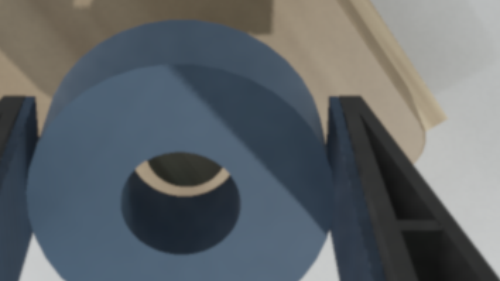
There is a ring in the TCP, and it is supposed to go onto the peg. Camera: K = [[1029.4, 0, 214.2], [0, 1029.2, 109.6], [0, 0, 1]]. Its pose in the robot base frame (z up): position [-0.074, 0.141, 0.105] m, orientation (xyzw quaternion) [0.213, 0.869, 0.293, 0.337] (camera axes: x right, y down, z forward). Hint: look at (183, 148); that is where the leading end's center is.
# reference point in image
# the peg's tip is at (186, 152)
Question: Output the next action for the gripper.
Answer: It's lined up and straight, so guide it straight on.
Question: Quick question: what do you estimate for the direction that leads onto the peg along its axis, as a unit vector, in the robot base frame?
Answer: [0.56, 0.00, -0.83]
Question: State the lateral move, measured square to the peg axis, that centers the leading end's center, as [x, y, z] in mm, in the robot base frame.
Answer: [0.1, 0.6, 0.0]
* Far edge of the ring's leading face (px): (177, 264)
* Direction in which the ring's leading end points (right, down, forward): [0.00, -0.44, 0.90]
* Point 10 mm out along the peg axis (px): (183, 197)
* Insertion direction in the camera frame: [0.00, -0.44, 0.90]
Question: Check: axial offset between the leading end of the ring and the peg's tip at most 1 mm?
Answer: Yes
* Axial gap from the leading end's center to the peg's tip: 0.1 mm
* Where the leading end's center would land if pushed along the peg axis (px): (183, 148)
